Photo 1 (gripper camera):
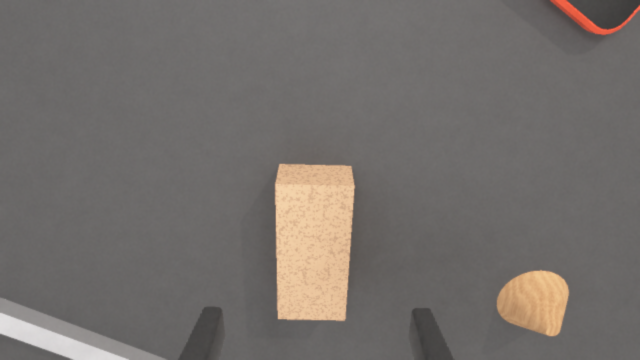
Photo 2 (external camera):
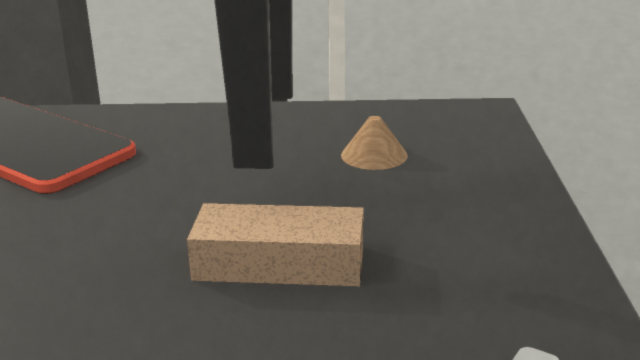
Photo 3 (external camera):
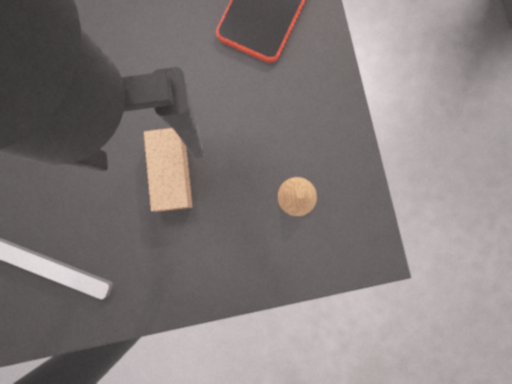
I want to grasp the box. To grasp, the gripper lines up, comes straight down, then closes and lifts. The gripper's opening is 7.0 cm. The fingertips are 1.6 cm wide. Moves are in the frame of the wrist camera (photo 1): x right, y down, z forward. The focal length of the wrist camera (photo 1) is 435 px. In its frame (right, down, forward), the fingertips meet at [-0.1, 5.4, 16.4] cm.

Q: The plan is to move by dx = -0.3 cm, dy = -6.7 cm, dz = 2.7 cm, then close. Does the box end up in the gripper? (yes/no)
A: no

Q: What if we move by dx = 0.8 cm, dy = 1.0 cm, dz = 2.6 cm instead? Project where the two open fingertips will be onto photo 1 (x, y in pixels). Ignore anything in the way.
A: [255, 327] and [416, 328]

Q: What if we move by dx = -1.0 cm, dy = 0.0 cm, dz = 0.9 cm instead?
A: [203, 316] and [380, 317]

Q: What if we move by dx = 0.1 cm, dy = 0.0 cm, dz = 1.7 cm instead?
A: [234, 310] and [403, 311]

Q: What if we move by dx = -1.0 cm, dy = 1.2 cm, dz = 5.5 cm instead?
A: [229, 311] and [368, 312]

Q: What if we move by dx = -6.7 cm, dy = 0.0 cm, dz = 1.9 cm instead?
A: [75, 308] and [242, 309]

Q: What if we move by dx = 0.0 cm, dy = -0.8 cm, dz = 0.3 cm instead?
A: [225, 300] and [408, 301]

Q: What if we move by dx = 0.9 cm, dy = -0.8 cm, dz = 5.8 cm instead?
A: [266, 269] and [404, 270]
